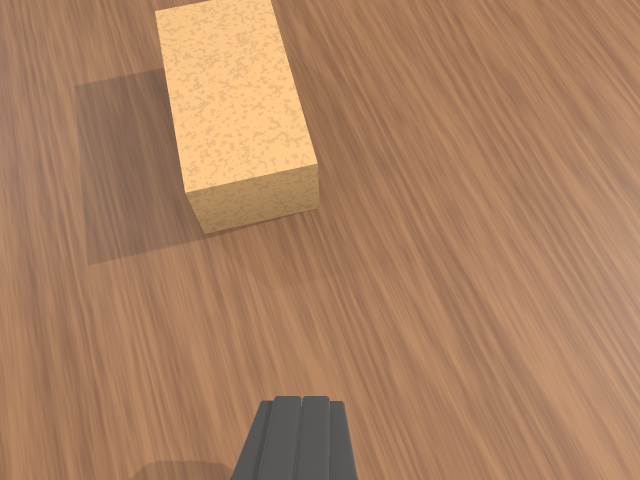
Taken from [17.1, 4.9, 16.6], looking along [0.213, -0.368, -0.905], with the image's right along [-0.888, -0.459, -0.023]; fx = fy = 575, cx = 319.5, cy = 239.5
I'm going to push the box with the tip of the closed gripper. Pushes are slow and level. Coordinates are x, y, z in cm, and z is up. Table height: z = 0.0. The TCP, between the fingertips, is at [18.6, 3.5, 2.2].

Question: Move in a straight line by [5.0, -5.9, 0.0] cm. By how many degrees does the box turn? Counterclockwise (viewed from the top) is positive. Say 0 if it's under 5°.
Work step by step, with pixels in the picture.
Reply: The push goes from [302, 424] to [248, 162].
In the picture, it goes mostly up.
The center of mass is at [236, 108]. Projected to the push's height, it's at [232, 92].
The push's line passes through the center of mass.
Pushing up, through the center of mass, slides it with almost no turn.
Answer: 0

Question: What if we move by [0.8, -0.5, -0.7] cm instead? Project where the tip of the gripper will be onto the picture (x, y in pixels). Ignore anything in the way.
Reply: [284, 394]
